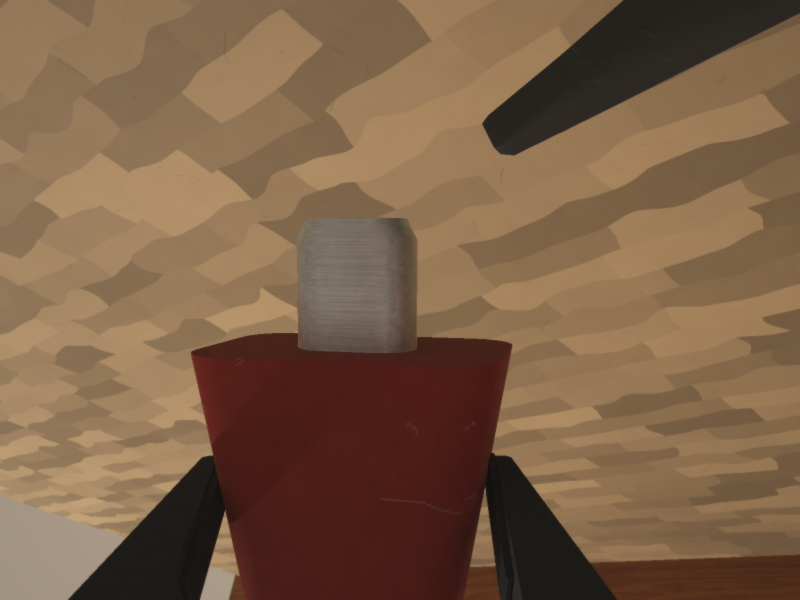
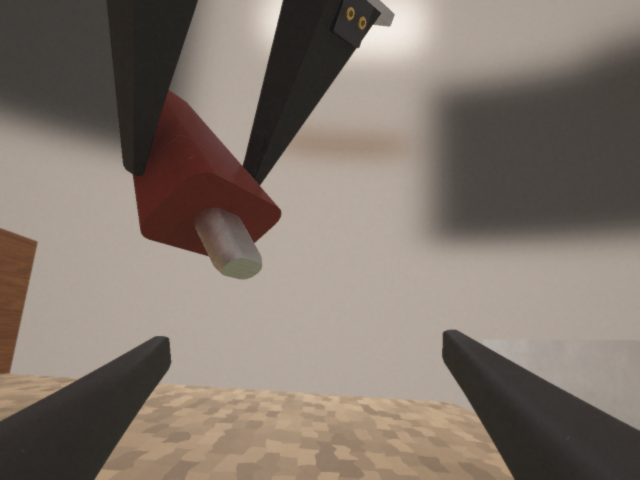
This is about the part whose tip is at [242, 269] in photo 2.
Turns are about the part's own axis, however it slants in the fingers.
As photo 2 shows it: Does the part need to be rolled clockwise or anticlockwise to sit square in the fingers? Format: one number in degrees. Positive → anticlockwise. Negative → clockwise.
14
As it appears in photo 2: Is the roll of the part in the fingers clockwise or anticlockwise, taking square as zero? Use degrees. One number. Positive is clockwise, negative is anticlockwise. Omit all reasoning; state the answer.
14
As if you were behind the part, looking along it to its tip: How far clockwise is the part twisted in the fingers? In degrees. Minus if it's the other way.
-14
